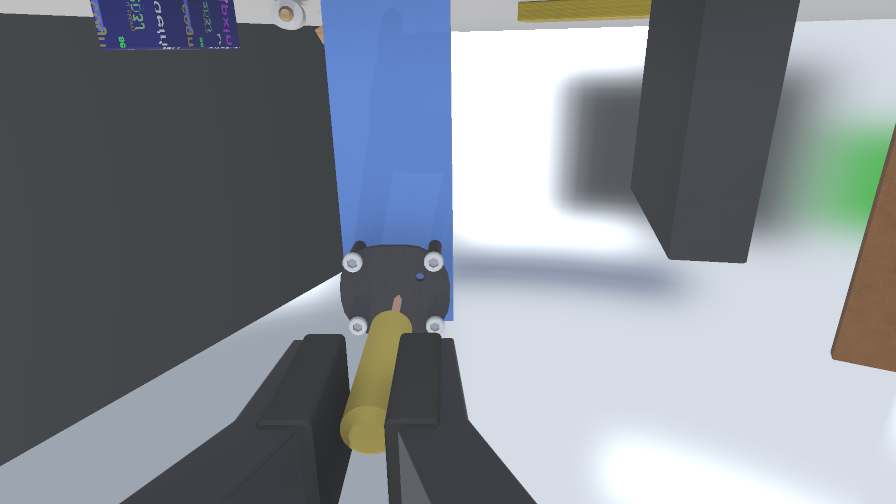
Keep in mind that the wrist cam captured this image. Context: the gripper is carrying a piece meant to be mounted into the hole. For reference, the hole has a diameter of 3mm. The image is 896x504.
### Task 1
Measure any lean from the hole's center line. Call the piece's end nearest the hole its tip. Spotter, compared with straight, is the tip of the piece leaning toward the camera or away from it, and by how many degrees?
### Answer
Away from the camera, 3°
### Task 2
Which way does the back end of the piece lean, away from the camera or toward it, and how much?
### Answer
Toward the camera, 3 degrees.
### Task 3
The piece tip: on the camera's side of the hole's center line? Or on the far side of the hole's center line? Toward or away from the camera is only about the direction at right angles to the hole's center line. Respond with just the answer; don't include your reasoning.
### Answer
camera's side
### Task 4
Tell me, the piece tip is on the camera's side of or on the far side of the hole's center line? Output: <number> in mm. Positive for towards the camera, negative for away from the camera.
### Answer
4.3
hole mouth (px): (419, 277)
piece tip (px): (399, 295)
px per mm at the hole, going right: 2.8
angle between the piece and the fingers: 0°
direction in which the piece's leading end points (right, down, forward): [0.00, -0.32, 0.95]
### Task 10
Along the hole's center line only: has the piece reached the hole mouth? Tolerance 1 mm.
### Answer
no
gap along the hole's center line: 25.7 mm
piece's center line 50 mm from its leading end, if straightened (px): (376, 396)
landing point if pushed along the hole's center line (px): (406, 263)
